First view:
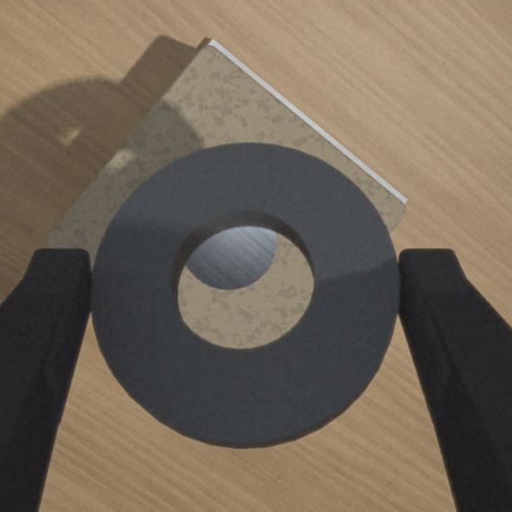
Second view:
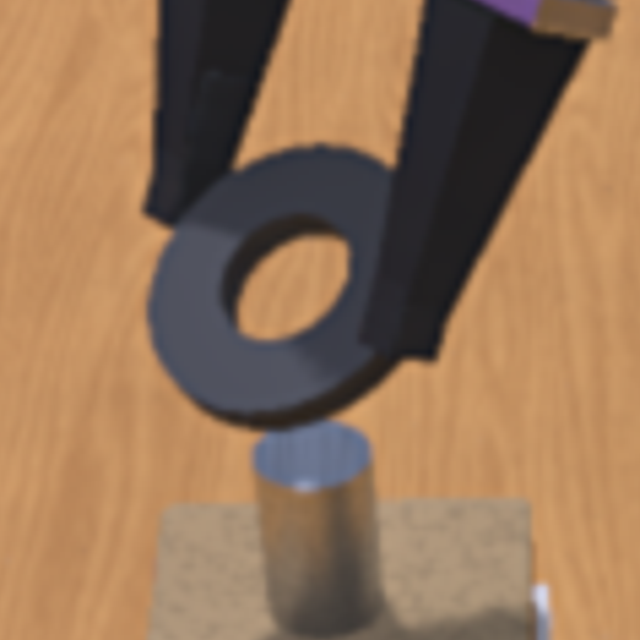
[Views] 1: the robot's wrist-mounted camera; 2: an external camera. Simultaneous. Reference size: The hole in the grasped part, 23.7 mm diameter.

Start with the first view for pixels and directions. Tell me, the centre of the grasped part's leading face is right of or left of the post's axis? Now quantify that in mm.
Right, 4.8 mm

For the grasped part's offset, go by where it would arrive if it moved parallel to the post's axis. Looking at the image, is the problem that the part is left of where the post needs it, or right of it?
It's right of it.

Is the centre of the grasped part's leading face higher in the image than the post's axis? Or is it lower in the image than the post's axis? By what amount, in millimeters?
Lower, 4.4 mm

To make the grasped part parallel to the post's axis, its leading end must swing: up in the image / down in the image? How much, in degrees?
Up, 31.1 deg

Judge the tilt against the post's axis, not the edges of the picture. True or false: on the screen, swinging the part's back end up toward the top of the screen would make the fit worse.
True
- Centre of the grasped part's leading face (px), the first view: (245, 289)
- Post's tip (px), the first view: (227, 241)
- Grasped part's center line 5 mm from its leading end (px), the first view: (242, 279)
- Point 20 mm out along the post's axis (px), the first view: (220, 257)
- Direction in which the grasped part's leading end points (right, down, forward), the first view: [0.11, 0.51, 0.86]
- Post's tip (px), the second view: (311, 453)
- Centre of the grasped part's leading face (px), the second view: (302, 298)
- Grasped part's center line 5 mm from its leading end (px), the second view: (289, 282)
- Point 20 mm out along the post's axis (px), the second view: (302, 352)
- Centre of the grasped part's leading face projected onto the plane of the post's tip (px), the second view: (315, 432)
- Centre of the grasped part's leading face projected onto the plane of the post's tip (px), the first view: (250, 262)

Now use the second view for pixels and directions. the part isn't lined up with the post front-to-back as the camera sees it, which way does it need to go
forward, toward the camera

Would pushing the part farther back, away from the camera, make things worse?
Yes

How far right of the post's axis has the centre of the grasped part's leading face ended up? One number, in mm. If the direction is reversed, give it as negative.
0.9

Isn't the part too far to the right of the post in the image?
Yes
